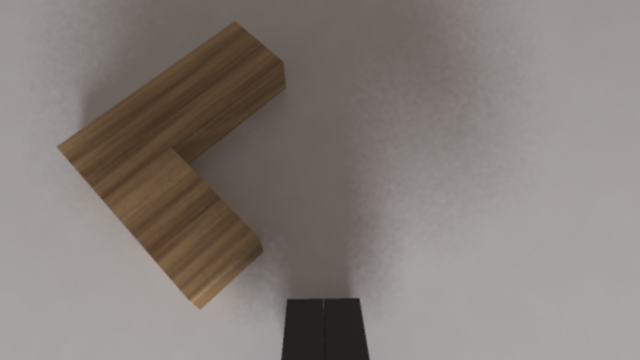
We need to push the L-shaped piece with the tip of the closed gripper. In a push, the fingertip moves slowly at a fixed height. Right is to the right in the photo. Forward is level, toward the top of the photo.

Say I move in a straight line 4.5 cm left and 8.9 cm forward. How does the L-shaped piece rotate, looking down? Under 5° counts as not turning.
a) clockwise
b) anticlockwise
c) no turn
b
